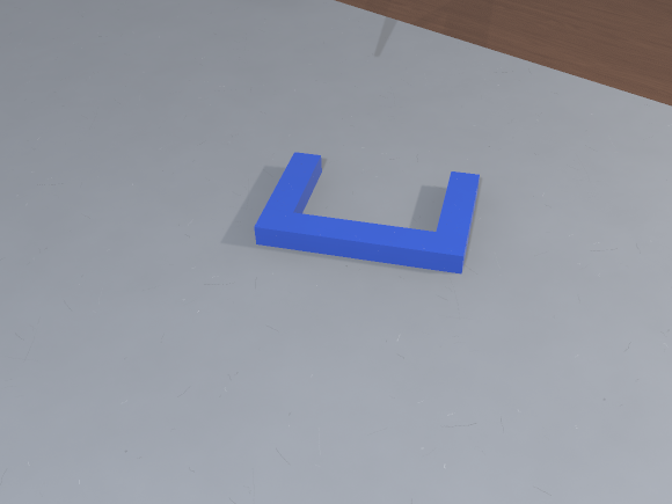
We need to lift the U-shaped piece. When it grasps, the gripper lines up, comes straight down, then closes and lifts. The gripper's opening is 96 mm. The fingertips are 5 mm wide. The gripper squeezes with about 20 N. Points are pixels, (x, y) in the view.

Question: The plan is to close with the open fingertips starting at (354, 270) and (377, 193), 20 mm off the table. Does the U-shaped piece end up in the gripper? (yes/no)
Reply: no
